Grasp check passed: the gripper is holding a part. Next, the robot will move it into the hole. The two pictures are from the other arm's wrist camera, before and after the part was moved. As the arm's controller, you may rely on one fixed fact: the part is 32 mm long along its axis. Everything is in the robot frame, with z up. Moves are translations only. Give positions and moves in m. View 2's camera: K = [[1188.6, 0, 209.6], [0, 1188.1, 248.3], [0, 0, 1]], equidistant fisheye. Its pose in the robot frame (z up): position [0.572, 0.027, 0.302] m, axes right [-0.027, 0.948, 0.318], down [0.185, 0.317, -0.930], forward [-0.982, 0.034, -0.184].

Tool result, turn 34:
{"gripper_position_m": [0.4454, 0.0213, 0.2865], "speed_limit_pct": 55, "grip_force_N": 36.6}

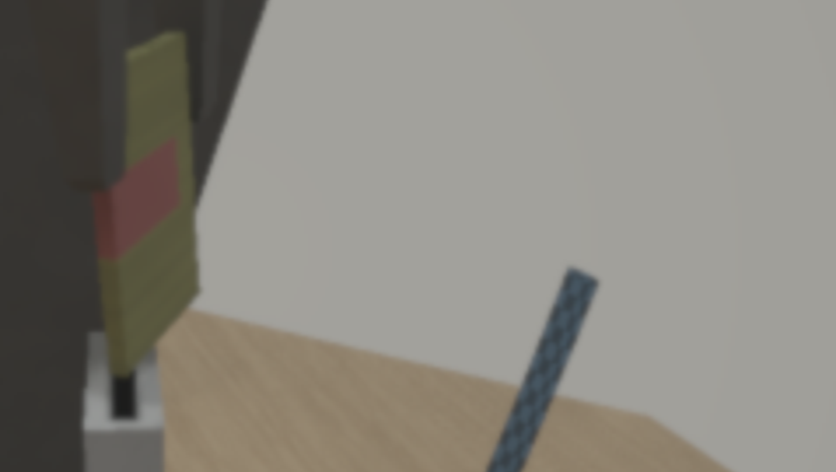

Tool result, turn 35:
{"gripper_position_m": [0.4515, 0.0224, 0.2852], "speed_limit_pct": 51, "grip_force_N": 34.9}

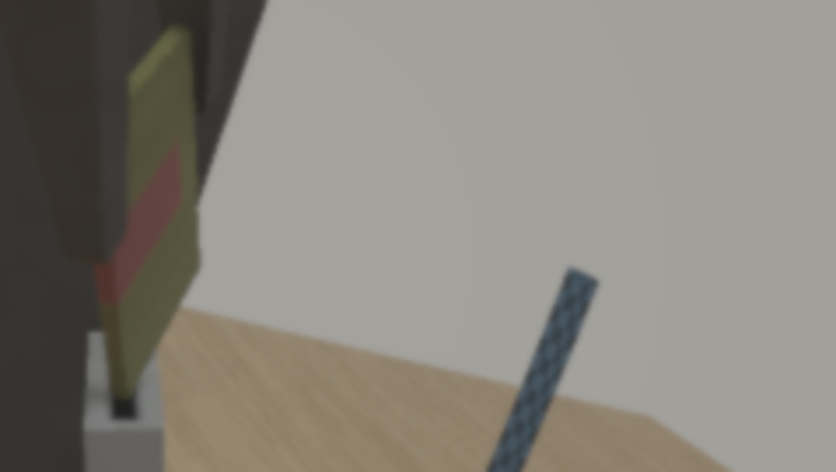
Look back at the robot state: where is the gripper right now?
[0.4515, 0.0224, 0.2852]
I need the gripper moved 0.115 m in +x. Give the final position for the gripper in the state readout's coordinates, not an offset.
[0.5665, 0.0224, 0.2852]
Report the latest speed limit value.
51%
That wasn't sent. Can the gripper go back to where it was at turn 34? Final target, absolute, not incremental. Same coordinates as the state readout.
[0.4454, 0.0213, 0.2865]
